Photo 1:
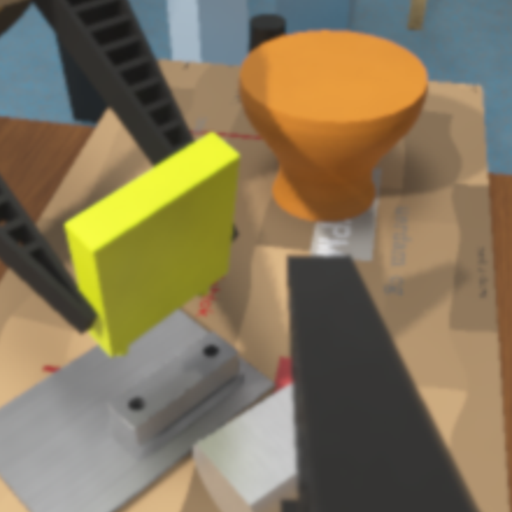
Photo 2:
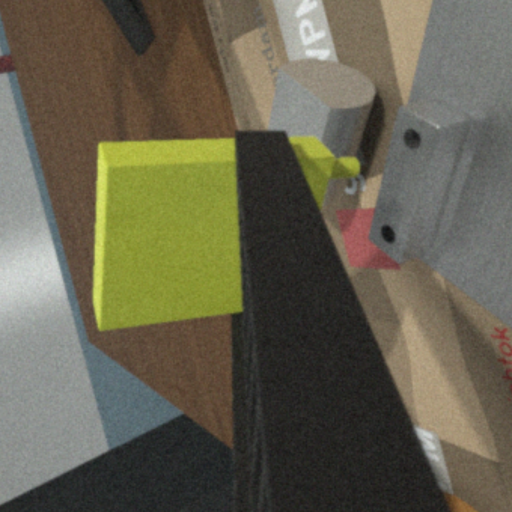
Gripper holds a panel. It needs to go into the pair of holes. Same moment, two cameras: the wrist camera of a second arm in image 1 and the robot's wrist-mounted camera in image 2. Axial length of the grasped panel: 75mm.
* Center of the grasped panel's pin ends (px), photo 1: [162, 319]
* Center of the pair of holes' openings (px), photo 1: [175, 376]
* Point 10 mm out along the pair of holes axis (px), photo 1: [173, 360]
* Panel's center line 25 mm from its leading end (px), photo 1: [160, 283]
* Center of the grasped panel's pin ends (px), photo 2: [339, 221]
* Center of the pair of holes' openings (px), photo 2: [399, 189]
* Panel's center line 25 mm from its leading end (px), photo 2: [266, 227]
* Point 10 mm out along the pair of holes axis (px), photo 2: [378, 197]
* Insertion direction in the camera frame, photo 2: [0.86, -0.24, 0.46]
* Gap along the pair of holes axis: 30.2 mm
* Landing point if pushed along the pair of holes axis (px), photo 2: [407, 195]
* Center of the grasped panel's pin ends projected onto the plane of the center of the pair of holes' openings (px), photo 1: [169, 371]
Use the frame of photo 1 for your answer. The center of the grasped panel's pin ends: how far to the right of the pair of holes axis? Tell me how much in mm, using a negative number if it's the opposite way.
-1.9
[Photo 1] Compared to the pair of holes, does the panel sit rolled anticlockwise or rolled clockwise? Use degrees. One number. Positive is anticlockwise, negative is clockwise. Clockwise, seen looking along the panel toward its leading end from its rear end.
0
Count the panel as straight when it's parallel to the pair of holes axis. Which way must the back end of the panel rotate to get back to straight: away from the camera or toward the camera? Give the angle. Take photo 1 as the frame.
Away from the camera, 14°
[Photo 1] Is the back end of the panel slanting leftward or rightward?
It slants rightward.
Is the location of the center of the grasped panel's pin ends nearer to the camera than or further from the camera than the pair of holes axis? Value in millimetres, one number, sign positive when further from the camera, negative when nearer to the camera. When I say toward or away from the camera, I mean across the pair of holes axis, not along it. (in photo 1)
3.3
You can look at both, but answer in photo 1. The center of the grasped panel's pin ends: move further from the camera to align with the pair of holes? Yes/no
No
